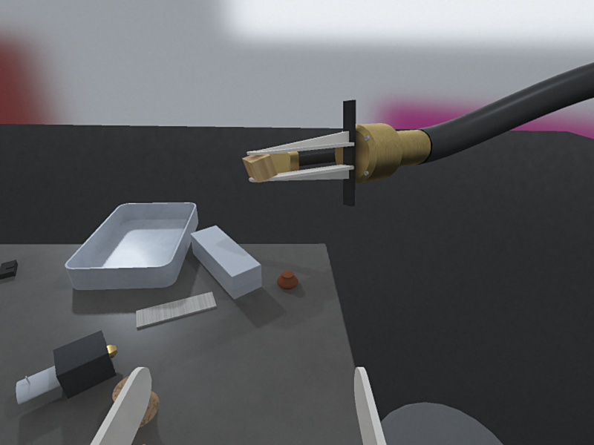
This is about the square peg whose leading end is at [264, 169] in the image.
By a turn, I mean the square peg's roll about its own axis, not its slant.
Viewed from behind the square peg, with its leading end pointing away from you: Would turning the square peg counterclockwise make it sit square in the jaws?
Yes
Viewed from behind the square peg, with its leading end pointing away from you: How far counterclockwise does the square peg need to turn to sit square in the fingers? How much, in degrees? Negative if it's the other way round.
17
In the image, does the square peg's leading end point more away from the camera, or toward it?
Toward
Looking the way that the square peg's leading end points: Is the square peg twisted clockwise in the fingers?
Yes
